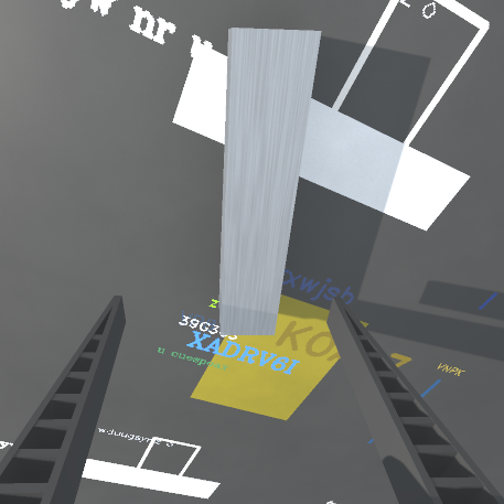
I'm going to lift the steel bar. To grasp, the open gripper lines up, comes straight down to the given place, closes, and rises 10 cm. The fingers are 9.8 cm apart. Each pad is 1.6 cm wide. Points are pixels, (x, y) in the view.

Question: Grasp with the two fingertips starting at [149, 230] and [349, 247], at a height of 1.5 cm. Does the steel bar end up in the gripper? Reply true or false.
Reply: true
